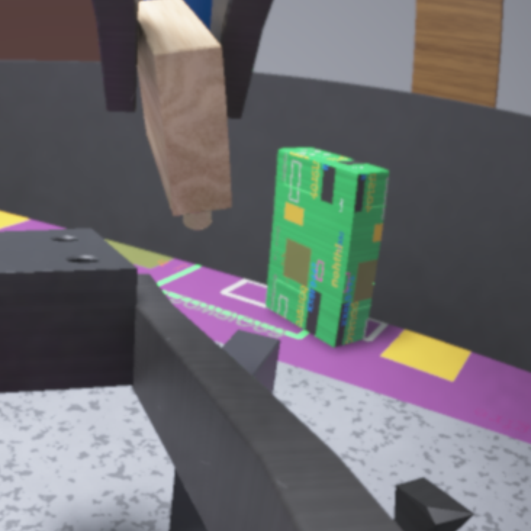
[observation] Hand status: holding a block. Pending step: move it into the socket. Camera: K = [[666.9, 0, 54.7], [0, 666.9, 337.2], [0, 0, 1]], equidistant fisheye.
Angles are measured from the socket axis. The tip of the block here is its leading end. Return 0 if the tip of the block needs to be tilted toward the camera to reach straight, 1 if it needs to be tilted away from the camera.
0
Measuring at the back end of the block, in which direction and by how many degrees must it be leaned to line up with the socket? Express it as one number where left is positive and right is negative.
-8°
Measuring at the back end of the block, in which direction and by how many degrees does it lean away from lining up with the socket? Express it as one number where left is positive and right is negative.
+8°
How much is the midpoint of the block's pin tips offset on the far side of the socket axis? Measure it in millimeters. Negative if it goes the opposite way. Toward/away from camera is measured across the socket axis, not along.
7.3
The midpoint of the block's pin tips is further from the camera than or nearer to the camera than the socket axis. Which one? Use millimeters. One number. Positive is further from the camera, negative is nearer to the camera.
7.3
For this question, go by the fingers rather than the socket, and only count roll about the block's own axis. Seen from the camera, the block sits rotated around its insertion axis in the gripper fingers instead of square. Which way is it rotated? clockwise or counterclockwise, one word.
counterclockwise
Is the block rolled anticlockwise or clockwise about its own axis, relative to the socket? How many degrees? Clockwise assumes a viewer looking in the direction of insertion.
Clockwise, 9 degrees
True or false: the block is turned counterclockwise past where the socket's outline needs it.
False
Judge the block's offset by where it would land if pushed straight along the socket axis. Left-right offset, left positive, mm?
-27.2 mm
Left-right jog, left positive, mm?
27.2 mm
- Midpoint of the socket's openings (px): (73,248)
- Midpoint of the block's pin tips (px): (187,195)
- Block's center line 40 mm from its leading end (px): (170,38)
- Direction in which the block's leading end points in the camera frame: [0.19, 0.74, 0.65]
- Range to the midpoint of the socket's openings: 15.9 cm
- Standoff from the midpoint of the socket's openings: 12.5 mm
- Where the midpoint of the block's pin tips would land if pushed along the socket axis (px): (185,245)
